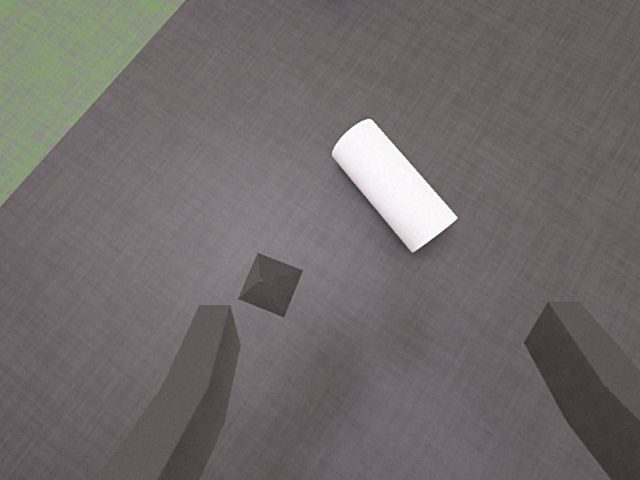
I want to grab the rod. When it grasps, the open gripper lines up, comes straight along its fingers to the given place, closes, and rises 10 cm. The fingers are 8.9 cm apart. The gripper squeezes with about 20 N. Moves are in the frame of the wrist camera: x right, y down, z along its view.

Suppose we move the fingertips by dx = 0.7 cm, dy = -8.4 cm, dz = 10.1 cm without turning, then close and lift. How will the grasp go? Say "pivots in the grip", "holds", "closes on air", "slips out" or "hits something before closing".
slips out

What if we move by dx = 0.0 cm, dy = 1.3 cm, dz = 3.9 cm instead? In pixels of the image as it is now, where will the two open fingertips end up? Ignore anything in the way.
(259, 333) and (475, 331)

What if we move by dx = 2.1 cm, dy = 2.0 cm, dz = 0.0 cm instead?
(305, 394) and (604, 392)

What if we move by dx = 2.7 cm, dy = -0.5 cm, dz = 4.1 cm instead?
(323, 290) and (537, 288)

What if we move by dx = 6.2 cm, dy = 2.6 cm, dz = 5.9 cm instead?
(397, 350) and (588, 348)
